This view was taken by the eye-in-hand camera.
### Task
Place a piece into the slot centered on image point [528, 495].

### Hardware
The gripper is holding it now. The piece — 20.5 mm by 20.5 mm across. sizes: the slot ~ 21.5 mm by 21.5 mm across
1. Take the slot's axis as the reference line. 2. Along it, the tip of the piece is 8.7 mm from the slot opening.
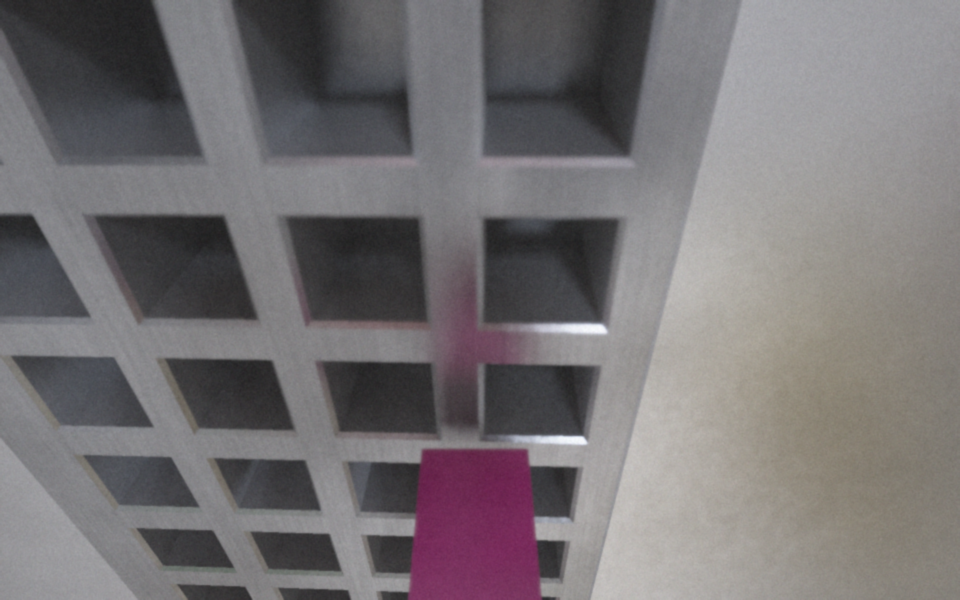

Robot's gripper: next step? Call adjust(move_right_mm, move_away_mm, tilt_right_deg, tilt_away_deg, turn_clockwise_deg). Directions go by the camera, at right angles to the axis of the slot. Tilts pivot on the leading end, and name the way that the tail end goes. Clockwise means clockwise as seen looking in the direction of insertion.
adjust(11.9, 19.9, -2, -2, -1)
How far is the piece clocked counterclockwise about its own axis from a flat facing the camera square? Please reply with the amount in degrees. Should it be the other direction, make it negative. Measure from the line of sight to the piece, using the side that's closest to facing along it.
0.0
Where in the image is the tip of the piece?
(474, 476)
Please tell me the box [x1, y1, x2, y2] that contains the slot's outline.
[483, 467, 578, 521]
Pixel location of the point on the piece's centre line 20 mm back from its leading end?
(474, 576)
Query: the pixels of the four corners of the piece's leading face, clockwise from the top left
(425, 448), (524, 448), (519, 501), (430, 501)
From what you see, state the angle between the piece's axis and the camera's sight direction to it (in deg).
57.3°
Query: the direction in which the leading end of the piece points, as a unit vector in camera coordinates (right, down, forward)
[0.00, -0.63, 0.78]
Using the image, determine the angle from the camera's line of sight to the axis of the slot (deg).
57.2°
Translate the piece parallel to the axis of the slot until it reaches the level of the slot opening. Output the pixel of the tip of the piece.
(476, 442)
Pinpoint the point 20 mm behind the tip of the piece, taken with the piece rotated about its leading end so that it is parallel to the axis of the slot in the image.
(470, 575)
